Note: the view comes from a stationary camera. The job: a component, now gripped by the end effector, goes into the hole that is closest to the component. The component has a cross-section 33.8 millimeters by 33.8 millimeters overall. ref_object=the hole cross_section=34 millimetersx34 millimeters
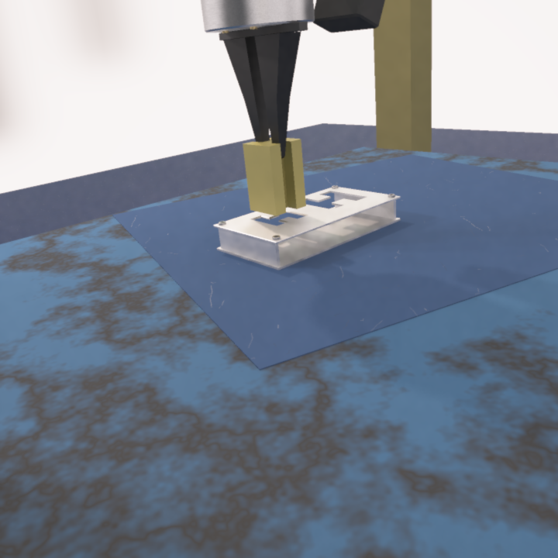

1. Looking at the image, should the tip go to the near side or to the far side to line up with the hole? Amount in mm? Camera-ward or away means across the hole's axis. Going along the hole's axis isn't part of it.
Can't tell exactly from this view: probably between 8 mm to the near side and 6 mm to the far side. A closer look or another angle would help.
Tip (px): [278, 208]
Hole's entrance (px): [278, 217]
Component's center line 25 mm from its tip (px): [275, 179]
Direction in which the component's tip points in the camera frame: [0.09, 0.92, 0.37]
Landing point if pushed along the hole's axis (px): [279, 217]
